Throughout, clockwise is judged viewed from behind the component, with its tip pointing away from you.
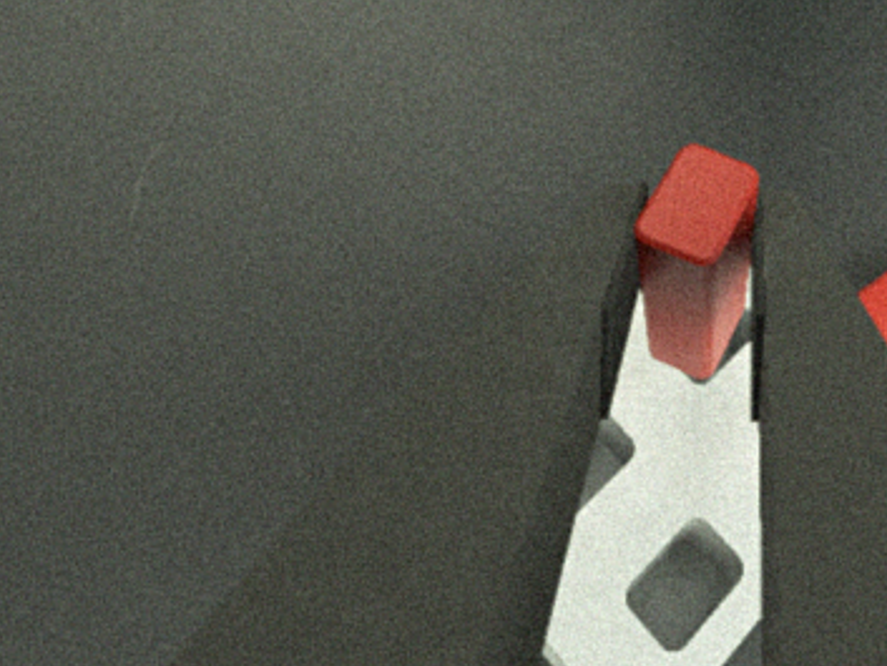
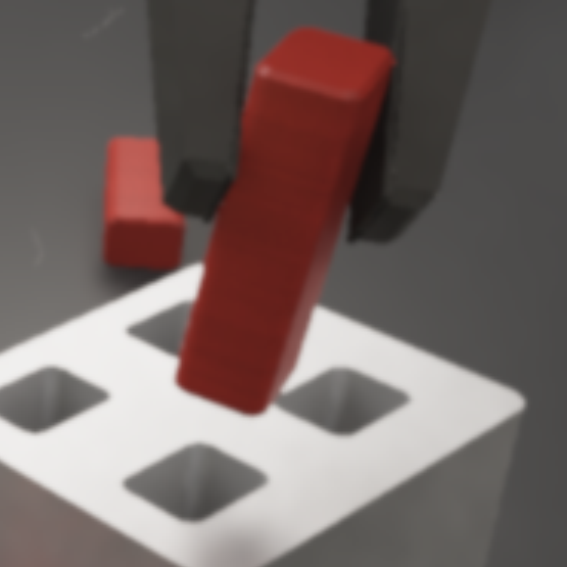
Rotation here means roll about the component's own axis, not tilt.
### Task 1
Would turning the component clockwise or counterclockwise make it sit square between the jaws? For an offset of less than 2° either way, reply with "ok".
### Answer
counterclockwise
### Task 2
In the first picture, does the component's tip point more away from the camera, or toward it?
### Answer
away
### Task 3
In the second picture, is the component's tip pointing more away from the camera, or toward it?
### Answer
away
